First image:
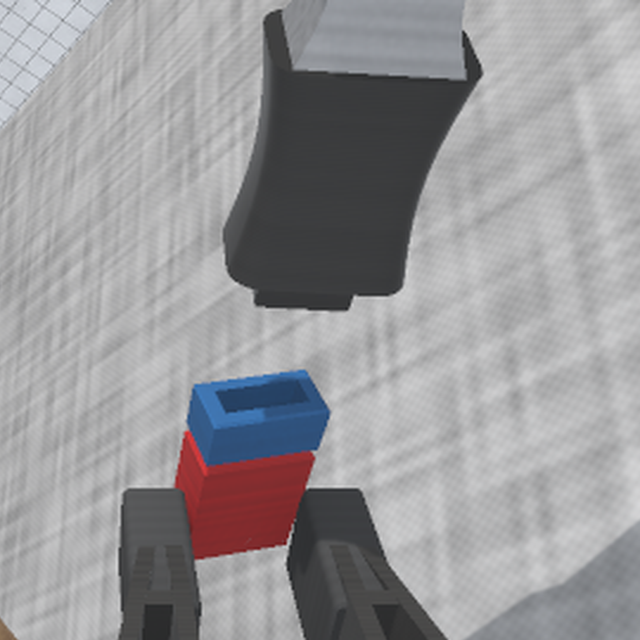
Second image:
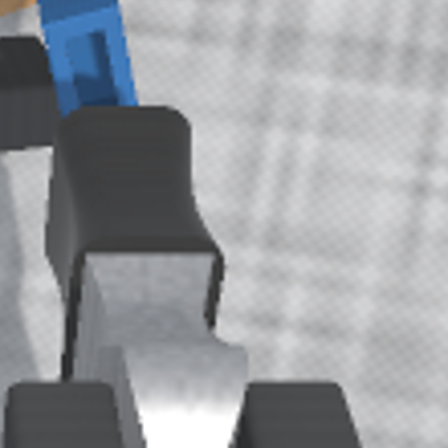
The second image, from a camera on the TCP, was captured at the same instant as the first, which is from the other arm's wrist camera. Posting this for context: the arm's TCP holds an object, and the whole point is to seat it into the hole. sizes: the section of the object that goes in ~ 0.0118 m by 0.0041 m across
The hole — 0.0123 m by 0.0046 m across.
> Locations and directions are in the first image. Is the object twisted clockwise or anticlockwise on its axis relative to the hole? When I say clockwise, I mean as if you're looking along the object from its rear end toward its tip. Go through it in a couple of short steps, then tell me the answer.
Across its tip, its midline runs from (254, 297) to (343, 302)
Matched to the hole, that would run from (257, 305) to (340, 294)
So it's rolled about 16° clockwise
Answer: clockwise
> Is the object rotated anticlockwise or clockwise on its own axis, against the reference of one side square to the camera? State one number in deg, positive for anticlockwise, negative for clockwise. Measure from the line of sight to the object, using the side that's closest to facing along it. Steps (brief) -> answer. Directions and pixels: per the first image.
Across its tip, its midline runs from (254, 297) to (343, 302)
Square to the camera, that would run from (255, 289) to (343, 309)
So it's rolled about 16° anticlockwise
Answer: +16
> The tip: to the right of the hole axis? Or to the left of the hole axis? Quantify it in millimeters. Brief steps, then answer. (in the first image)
Tip at (299, 299), hole at (262, 396)
Gap along the axis ≈ 15.7 mm
Pushed straight in, it lands at (273, 394)
Its miss has a component of 10.1 px to the right
Scale that way ≈ 7.39 px/mm
Offset = 10.1 / 7.39 = 1.4 mm
Answer: 1.4 mm right
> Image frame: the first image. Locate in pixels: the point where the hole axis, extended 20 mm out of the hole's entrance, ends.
(294, 271)
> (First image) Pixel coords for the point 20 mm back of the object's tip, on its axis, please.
(341, 149)
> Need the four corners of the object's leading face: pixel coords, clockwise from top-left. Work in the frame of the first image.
(253, 287), (341, 292), (345, 312), (255, 306)
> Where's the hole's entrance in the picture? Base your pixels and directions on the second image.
(93, 80)
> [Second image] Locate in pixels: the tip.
(110, 161)
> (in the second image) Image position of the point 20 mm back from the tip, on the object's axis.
(128, 262)
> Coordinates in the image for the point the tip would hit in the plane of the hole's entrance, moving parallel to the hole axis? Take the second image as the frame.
(96, 92)
